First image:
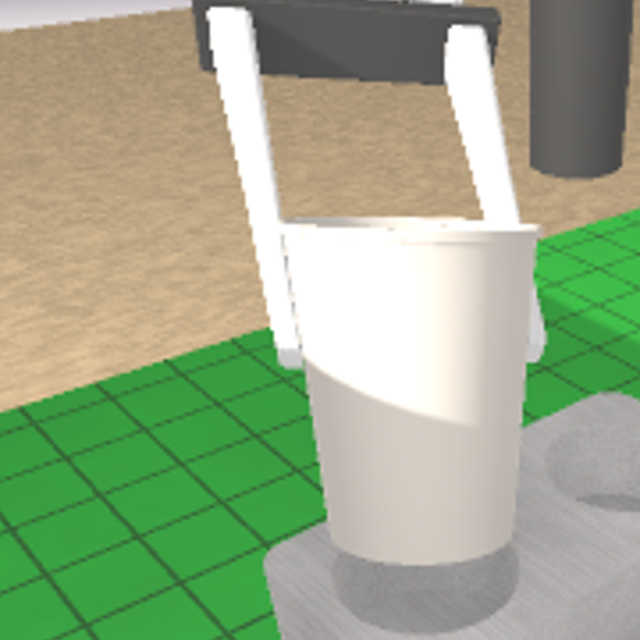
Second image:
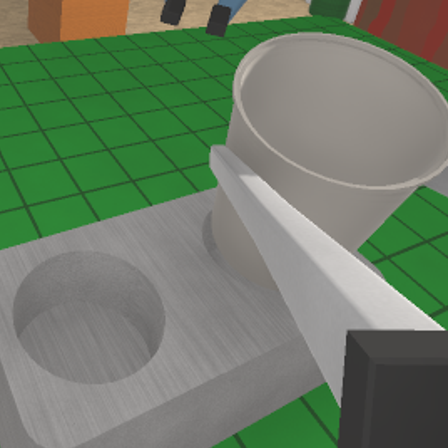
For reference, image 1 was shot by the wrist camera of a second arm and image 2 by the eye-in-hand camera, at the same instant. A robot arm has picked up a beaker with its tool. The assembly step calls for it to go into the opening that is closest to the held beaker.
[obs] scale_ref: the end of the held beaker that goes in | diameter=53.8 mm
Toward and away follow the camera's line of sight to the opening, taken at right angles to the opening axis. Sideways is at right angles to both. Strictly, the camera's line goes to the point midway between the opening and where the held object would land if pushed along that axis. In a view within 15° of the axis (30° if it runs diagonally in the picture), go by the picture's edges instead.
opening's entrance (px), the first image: [426, 569]
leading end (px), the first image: [422, 530]
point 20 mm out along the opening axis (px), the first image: [422, 516]
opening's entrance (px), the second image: [265, 243]
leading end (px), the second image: [274, 230]
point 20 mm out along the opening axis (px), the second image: [277, 209]
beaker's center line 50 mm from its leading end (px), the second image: [309, 160]
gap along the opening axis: 12.0 mm
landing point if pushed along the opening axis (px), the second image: [267, 250]
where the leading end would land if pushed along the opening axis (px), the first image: [425, 561]
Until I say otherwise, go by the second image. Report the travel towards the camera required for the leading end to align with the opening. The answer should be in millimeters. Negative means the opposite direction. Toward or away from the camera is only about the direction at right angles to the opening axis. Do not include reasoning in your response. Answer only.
-3.6
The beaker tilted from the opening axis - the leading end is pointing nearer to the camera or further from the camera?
further
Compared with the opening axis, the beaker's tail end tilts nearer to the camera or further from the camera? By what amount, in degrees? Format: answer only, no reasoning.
nearer, 16.8°
